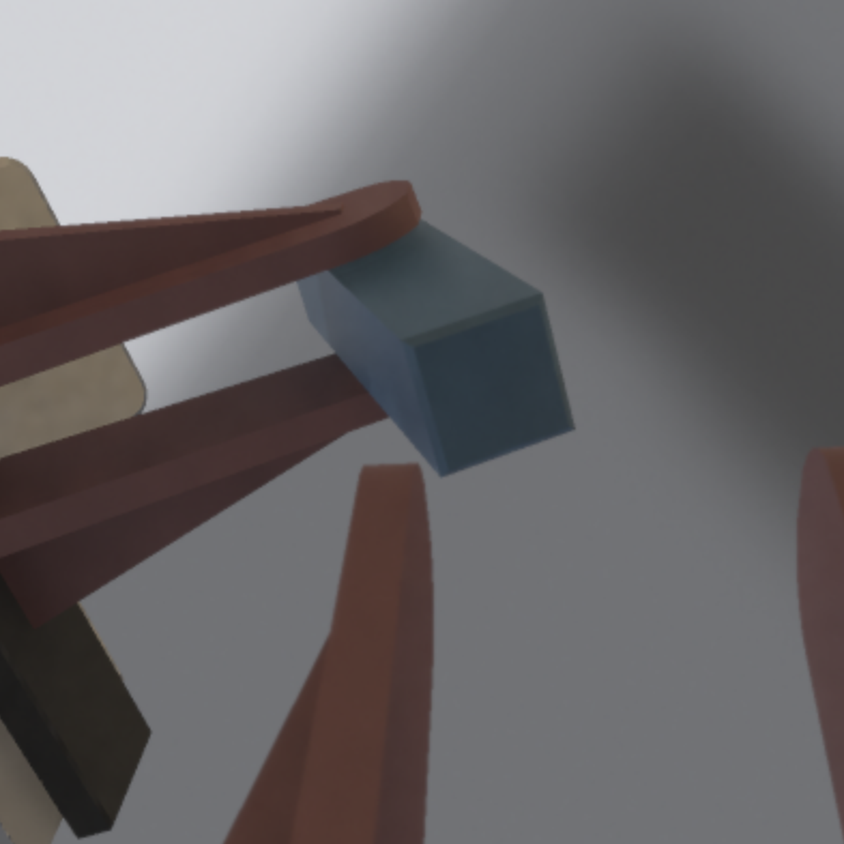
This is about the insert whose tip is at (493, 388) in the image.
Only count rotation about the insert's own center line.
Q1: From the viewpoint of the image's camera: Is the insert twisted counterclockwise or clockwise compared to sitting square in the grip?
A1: Clockwise

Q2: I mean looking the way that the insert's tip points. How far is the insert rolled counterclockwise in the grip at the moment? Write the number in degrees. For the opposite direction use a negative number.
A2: 6
